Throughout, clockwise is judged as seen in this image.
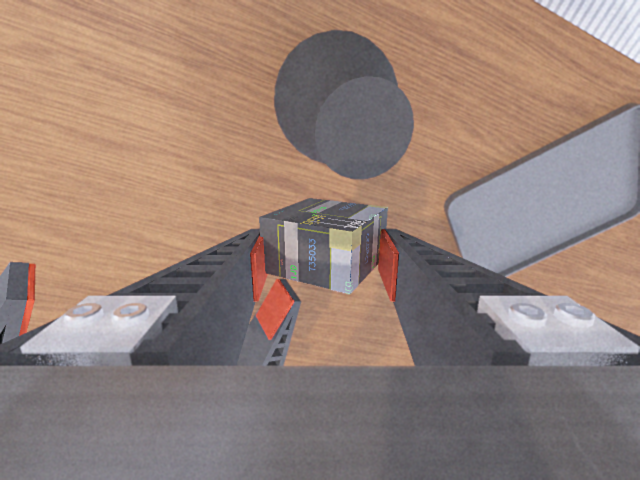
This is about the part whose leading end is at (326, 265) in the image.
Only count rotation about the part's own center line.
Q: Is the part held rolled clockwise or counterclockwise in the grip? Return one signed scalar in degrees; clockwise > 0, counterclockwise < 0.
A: +28
